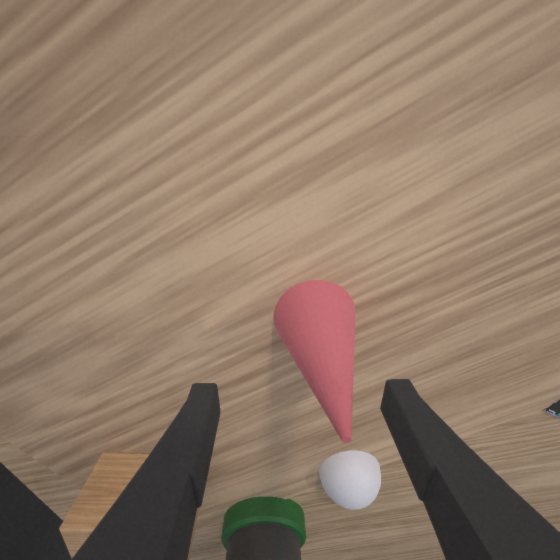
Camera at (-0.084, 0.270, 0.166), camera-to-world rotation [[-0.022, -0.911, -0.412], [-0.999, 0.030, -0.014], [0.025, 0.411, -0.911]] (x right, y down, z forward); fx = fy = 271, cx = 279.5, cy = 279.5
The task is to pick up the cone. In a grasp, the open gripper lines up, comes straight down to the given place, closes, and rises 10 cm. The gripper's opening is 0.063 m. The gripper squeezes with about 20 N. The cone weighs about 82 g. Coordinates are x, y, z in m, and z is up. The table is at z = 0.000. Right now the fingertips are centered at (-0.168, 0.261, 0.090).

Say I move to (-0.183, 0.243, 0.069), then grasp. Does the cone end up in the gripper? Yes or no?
Yes

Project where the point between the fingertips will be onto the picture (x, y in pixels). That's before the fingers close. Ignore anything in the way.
(335, 383)

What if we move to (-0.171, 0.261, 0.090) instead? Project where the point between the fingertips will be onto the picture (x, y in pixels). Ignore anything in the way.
(301, 401)

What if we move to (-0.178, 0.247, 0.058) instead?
(322, 359)
